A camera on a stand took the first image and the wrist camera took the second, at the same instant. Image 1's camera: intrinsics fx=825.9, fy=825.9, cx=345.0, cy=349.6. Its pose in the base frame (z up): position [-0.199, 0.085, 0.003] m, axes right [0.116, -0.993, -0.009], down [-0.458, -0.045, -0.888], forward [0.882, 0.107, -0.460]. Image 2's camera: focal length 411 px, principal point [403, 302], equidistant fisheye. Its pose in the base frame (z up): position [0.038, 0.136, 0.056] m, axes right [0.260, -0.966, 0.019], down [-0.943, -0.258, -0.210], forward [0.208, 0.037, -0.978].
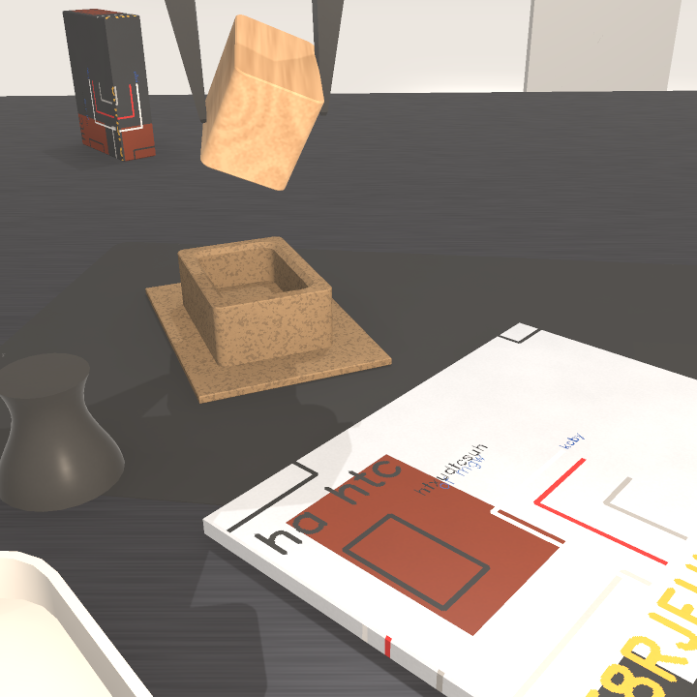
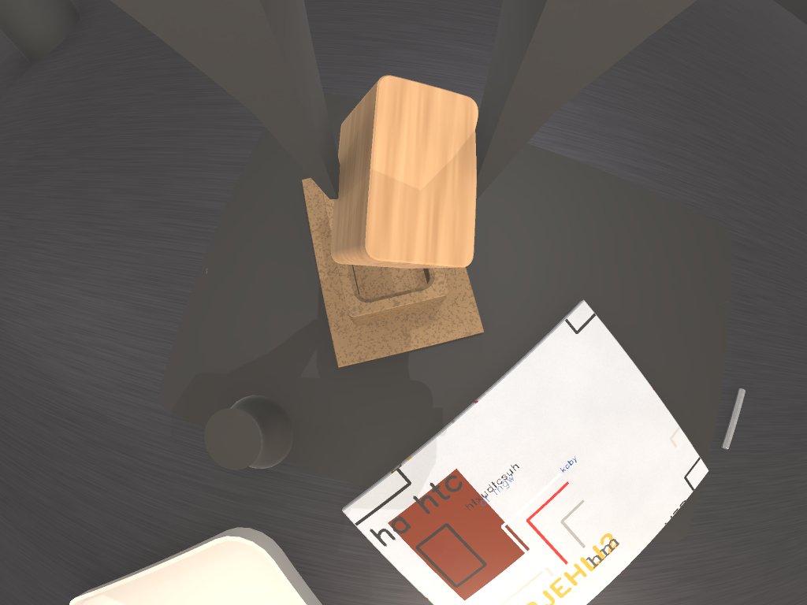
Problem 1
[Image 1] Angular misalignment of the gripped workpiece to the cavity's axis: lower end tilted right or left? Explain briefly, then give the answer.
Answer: Lower end at [243, 144]
30 mm back along its center line: [272, 71]
If it were straight, that would be at [237, 58]
The difference has a component of 34.0 px right
At about 2.88 px/mm, that's 34.0 / 2.88 = 11.8 mm
Its back end leans asin(11.8 / 30) = 23° that way, so its lower end points left
Answer: left

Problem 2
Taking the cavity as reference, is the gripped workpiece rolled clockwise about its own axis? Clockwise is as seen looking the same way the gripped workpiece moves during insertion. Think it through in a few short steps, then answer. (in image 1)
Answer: Across its lower end, its midline runs from [203, 130] to [281, 158]
Matched to the cavity, that would run from [204, 135] to [279, 153]
So it's rolled about 14° clockwise
Answer: yes

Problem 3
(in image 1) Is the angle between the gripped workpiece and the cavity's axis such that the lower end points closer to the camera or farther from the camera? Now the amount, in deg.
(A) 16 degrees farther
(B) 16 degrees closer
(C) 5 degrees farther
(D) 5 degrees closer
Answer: A

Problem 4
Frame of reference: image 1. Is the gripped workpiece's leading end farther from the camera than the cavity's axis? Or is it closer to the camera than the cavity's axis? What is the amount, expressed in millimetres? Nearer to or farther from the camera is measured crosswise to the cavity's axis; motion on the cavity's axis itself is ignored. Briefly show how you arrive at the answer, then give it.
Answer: Image 1: lower end at [243, 144], cavity at [250, 268]
Image 2: lower end at [379, 193], cavity at [383, 237]
Let g be the gap along the axis, d the offset away from image 1's camera, and s the offset to the right in image 1
s ≈ 0.2 mm
In image 1 it looks 45.2 mm out along the axis: 0.93 g + 0.37 d = 45.2
In image 2 it looks 15.4 mm out along the axis: 0.36 g + 0.93 d - 0.1 s = 15.4
Solving: g = 49.7 mm, d = -2.6 mm
Answer: 2.6 mm closer

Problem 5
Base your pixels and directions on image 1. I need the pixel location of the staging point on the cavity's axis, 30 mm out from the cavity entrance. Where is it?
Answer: [245, 194]

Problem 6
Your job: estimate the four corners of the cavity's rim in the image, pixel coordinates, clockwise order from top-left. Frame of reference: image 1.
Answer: [194, 253], [270, 242], [311, 285], [227, 299]

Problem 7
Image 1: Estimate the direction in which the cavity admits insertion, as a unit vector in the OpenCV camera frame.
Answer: [0.01, 0.89, 0.46]

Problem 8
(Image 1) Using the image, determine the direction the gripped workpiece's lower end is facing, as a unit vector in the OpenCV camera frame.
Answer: [-0.41, 0.70, 0.58]

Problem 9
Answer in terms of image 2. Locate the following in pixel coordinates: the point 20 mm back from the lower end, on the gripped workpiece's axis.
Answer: [403, 181]

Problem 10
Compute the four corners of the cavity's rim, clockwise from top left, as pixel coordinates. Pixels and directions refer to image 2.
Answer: [337, 196], [404, 181], [432, 283], [359, 300]

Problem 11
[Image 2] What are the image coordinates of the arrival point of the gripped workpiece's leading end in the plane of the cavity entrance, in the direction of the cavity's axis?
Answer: [383, 243]

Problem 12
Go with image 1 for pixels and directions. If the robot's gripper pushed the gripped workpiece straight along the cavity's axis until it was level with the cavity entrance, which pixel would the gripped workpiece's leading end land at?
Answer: [251, 270]

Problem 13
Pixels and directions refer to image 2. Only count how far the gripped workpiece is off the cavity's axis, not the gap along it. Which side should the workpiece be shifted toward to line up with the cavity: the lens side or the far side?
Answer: the far side

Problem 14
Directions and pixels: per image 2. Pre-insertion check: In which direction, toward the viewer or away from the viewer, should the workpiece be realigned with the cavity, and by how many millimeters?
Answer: Away from the viewer, 2.8 mm

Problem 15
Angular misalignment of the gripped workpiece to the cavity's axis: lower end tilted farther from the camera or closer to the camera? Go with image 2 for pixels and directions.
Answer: farther

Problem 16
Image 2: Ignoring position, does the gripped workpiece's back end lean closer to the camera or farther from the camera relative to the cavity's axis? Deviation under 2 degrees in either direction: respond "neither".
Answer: closer
